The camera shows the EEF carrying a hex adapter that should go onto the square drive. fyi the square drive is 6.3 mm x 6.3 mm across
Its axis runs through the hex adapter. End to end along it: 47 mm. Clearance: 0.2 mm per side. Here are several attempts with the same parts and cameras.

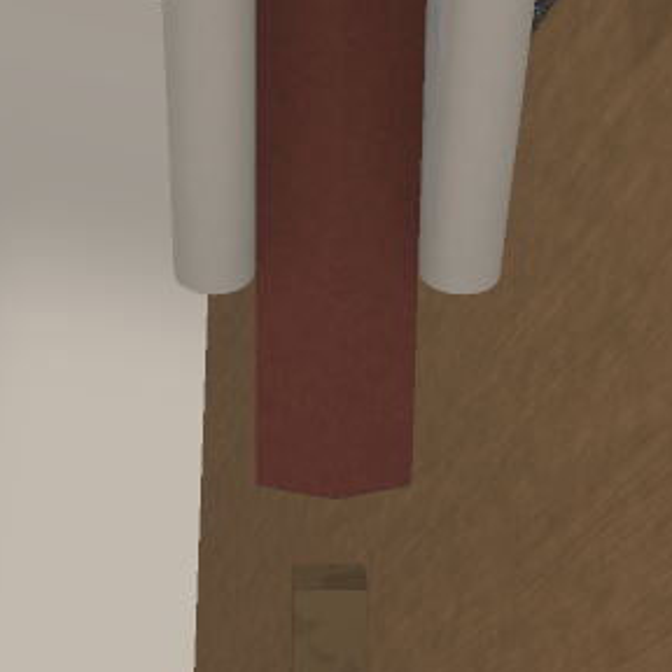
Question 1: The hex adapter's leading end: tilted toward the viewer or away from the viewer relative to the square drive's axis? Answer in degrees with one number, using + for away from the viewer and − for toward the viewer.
0
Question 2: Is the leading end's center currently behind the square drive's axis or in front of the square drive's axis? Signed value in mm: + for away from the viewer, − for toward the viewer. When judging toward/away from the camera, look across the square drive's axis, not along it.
0.0
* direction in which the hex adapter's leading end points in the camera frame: [0.00, 0.96, 0.27]

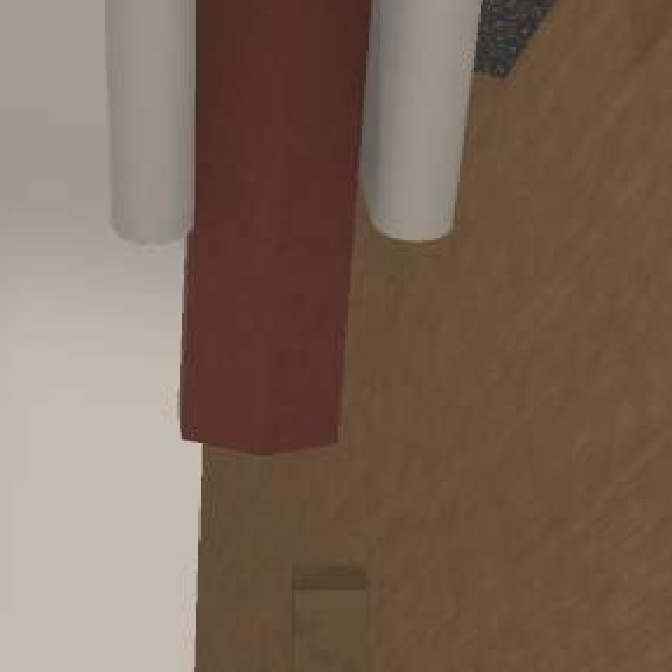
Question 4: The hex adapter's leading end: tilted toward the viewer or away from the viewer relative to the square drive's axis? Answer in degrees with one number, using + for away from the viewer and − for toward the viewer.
+1
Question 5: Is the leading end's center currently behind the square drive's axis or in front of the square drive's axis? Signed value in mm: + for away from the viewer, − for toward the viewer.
+0.2
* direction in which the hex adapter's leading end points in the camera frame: [-0.06, 0.96, 0.29]

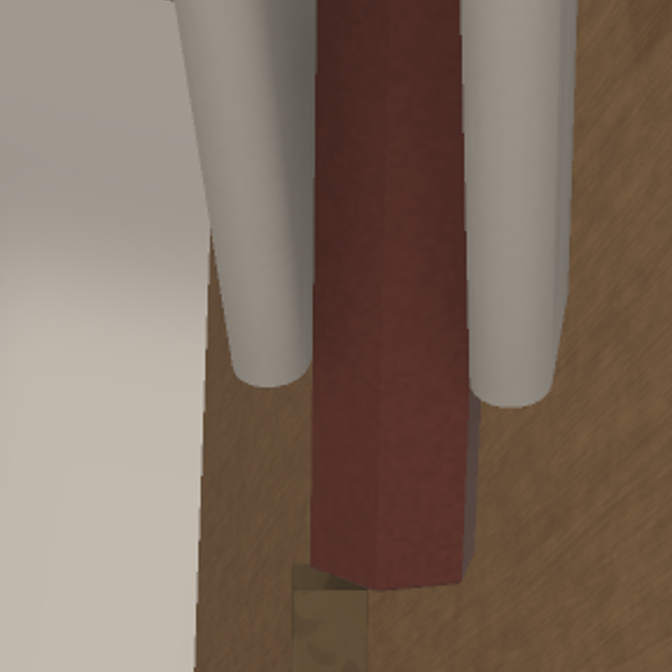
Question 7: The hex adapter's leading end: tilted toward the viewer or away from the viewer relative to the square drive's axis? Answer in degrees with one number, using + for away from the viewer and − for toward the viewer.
0
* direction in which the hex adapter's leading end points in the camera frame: [0.00, 0.96, 0.27]

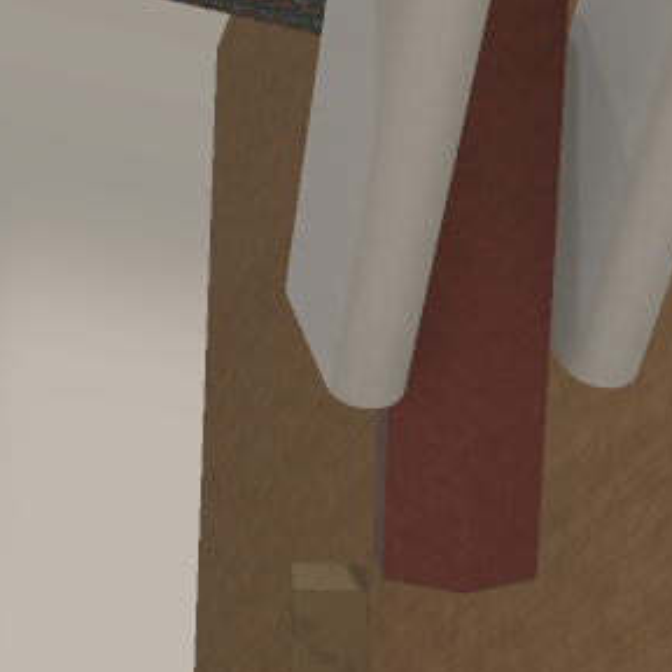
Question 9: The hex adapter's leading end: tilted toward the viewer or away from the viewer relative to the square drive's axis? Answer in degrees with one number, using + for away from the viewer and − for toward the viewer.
-4
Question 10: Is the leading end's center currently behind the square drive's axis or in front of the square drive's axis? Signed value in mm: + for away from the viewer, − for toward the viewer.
-0.1
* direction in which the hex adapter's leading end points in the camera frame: [-0.01, 0.98, 0.21]

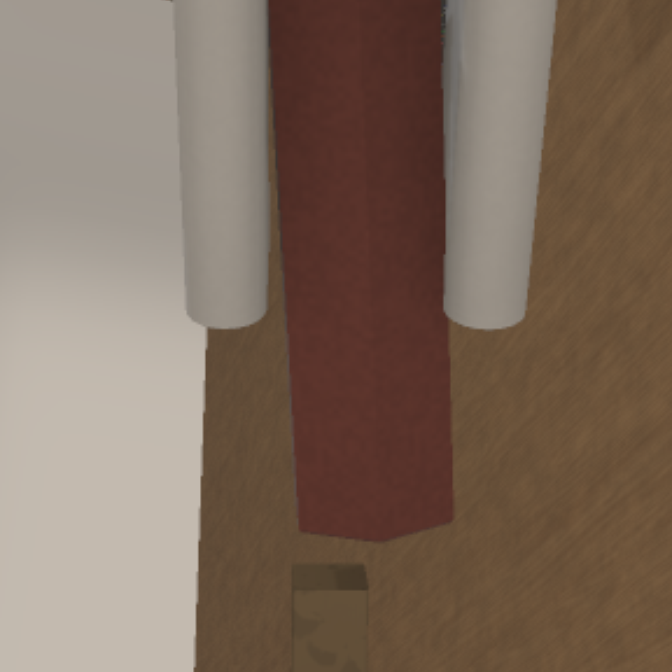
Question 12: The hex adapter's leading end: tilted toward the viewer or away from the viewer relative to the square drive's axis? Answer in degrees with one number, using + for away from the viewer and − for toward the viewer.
+1
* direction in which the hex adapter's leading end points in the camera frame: [0.06, 0.96, 0.28]
